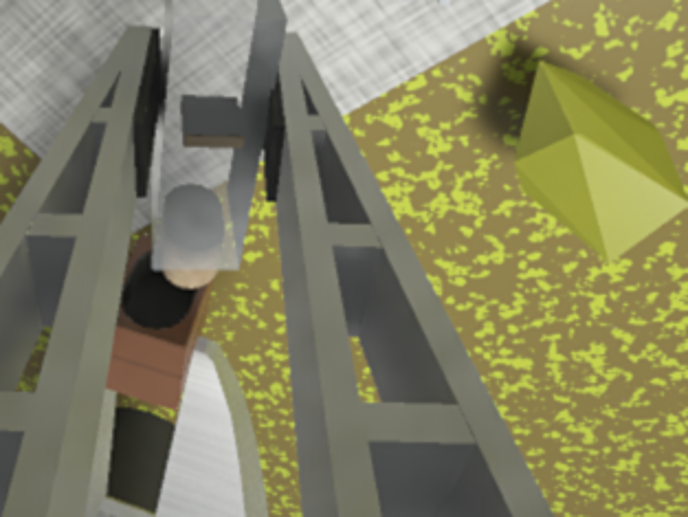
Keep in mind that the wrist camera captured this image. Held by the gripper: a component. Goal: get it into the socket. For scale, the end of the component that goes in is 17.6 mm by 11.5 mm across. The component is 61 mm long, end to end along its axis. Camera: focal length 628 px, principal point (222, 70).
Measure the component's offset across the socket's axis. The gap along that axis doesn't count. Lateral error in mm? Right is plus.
4.8 mm

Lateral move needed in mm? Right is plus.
-4.8 mm

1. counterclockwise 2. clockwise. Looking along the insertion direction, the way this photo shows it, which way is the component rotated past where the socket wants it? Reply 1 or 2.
1

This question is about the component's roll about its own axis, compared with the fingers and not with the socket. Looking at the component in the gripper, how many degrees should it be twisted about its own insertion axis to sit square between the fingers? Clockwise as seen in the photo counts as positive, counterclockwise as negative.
6°

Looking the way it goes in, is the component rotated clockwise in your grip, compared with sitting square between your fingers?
No

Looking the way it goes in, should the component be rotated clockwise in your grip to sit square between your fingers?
Yes
